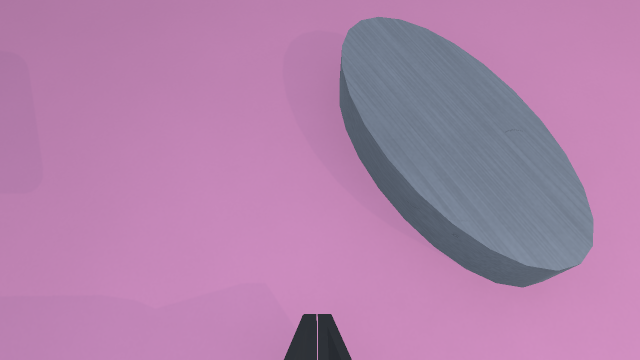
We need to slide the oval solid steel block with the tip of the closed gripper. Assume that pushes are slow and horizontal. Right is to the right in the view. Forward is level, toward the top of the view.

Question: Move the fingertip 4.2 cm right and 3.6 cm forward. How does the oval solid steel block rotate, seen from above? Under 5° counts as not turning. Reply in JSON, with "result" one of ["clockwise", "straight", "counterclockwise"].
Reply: {"result": "counterclockwise"}

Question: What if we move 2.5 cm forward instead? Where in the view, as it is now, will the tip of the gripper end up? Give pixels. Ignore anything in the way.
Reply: (317, 232)

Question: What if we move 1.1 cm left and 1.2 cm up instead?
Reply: (257, 343)

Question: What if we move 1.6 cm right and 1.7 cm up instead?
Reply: (417, 340)
